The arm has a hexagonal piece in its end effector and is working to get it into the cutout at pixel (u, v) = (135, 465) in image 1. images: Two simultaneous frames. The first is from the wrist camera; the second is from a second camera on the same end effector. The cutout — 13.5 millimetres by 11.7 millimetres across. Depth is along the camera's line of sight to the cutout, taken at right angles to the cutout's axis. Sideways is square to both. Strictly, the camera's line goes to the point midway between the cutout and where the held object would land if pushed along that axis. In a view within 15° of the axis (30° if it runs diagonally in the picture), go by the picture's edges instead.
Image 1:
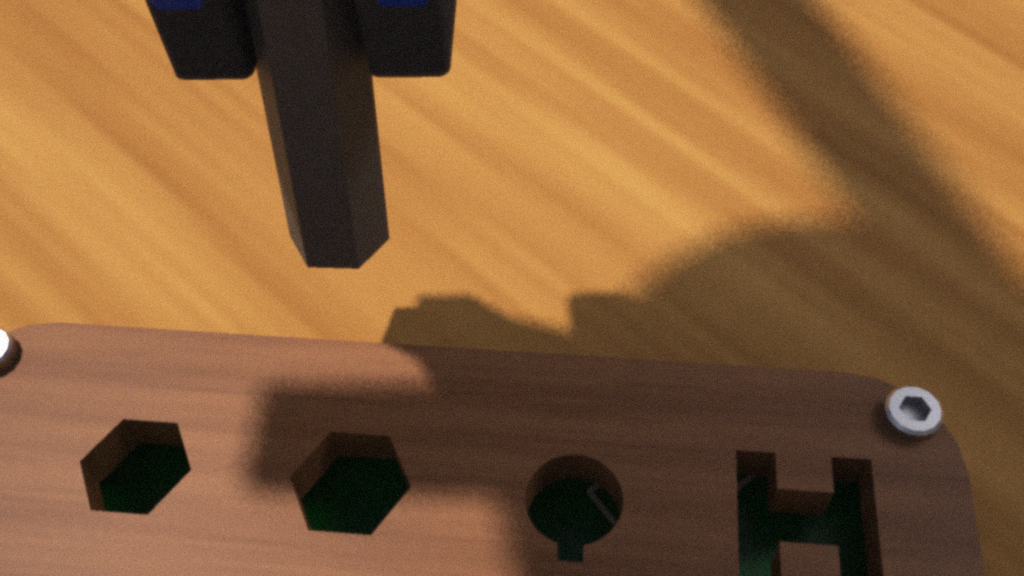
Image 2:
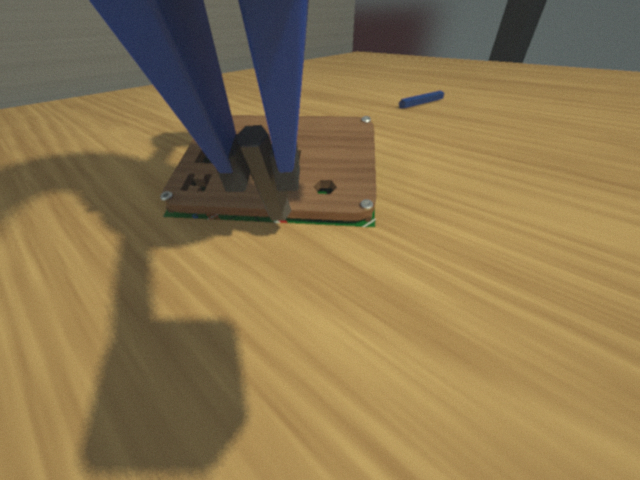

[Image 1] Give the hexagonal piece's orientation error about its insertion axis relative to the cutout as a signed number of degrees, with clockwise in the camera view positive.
-4°

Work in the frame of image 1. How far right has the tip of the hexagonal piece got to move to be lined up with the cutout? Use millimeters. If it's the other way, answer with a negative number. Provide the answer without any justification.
-32.7

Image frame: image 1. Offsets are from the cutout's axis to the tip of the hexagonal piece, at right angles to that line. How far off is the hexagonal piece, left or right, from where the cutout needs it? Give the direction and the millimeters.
32.7 mm right

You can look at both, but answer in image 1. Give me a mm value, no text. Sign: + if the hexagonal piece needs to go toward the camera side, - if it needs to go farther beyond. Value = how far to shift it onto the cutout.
11.5

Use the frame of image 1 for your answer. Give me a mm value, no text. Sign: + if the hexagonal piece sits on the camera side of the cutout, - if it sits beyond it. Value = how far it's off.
-11.5

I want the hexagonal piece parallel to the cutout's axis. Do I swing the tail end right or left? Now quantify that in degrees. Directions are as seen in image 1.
Left, 6 degrees

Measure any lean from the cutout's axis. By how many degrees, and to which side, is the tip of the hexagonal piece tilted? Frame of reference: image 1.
6° to the left

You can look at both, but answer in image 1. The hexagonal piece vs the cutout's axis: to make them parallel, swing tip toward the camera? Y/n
No

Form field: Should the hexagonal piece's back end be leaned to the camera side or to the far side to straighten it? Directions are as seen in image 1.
The back end should be leaned 6° to the camera side.

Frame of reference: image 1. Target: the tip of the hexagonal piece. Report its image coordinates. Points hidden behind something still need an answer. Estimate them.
(340, 240)

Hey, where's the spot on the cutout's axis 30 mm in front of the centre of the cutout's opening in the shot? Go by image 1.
(26, 322)

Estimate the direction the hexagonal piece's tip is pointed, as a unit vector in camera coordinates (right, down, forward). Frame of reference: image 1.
[-0.01, 0.69, 0.72]

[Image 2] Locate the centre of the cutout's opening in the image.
(325, 186)

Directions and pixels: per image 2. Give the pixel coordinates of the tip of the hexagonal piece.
(279, 211)

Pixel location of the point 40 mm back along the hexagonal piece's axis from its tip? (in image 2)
(256, 149)

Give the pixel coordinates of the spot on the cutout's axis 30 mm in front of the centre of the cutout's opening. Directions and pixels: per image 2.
(324, 139)

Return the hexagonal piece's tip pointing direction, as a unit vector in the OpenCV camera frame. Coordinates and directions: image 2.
[0.10, 0.46, 0.88]

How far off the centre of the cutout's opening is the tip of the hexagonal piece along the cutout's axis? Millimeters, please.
8.5 mm

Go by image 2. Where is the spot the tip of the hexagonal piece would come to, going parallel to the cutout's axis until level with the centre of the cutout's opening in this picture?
(281, 223)

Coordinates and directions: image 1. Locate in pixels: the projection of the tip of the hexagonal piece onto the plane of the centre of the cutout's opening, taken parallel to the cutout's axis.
(351, 280)
